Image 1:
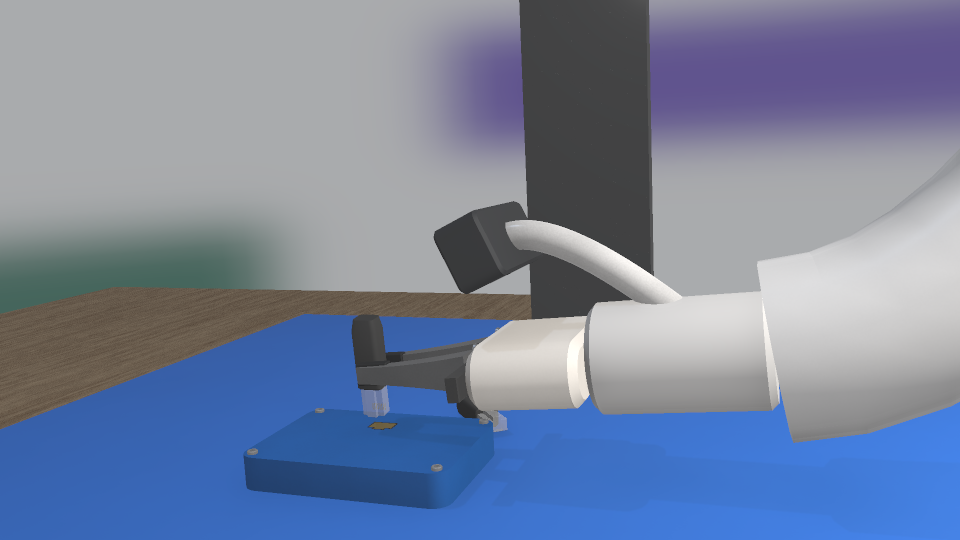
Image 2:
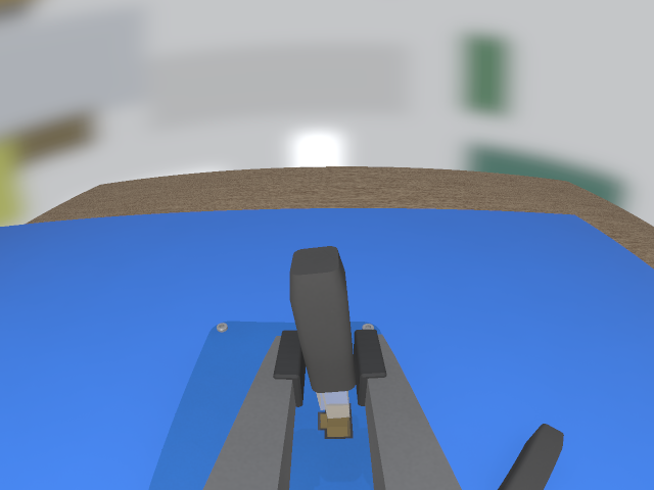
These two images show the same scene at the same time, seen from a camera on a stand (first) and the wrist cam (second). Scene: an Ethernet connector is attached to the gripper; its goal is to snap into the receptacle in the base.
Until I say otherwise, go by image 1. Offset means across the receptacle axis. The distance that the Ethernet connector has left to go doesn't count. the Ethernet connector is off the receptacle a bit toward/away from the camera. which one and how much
away, 1.3 mm
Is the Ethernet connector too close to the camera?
No.
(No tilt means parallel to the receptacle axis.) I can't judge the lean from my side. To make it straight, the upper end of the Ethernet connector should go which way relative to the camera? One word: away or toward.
away
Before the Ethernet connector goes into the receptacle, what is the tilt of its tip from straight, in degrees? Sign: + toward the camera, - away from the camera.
-5°
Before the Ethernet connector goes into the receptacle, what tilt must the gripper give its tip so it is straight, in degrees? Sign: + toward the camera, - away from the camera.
+5°
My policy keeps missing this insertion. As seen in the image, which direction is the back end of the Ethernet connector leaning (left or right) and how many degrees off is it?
Left, 3 degrees
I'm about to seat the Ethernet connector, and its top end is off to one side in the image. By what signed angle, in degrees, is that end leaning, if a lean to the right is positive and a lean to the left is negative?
-3°
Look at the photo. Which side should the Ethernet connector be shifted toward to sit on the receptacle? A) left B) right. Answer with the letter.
B
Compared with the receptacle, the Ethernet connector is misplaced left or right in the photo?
Left
